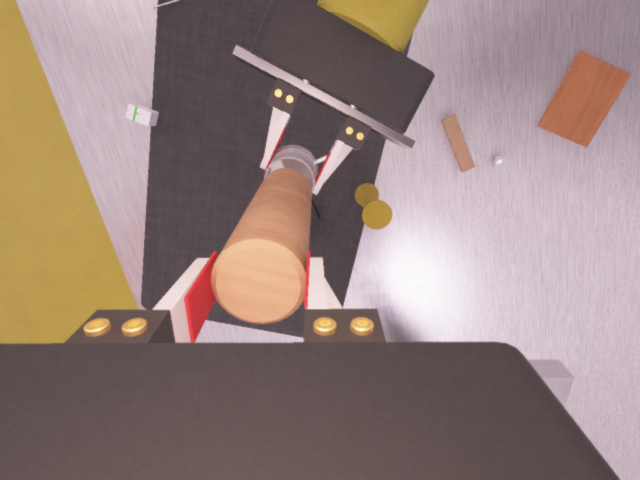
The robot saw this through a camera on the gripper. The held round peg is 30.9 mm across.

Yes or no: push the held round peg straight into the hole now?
No. Tilt the held round peg's back end 3.5° away from the camera, pivoting on its leading end. Then guide it straight in.
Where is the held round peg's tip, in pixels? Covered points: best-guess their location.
(286, 192)
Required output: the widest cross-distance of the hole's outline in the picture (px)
48 px
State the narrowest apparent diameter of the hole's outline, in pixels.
45 px
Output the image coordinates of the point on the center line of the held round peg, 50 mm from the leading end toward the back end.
(278, 218)
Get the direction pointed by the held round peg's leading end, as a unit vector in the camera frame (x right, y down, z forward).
[-0.01, -0.37, 0.93]
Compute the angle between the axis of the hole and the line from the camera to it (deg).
17.3°
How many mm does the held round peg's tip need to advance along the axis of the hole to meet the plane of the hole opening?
22.1 mm
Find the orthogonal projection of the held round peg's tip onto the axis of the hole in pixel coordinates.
(286, 192)
